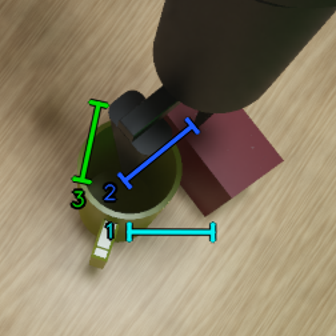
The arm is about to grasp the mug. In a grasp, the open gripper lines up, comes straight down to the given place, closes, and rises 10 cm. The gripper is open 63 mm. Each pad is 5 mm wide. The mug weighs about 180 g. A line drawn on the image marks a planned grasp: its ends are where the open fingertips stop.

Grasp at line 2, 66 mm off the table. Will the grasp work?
Yes.
